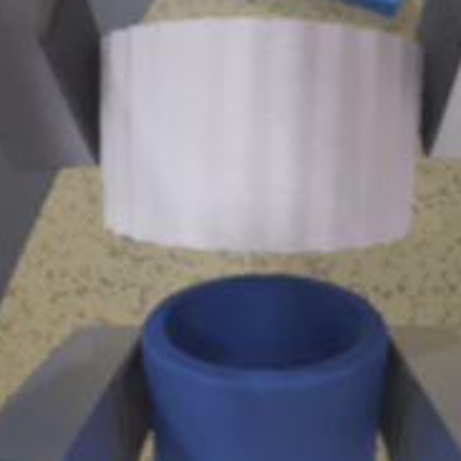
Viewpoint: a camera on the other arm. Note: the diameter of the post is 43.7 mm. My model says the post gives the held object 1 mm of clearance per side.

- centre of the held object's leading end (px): [257, 215]
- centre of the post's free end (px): [264, 317]
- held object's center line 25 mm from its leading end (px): [261, 68]
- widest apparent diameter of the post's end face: 238 px
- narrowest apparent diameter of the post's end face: 108 px
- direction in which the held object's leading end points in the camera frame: [-0.03, 0.90, 0.44]
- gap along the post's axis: 17.6 mm
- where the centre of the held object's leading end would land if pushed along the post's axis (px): [257, 308]
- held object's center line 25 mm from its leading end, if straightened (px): [255, 68]
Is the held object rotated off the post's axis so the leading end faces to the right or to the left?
left
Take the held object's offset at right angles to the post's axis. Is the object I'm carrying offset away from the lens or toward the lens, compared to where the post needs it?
It's offset away from the lens.
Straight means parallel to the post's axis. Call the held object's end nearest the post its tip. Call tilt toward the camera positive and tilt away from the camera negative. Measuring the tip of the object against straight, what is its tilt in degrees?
+6°
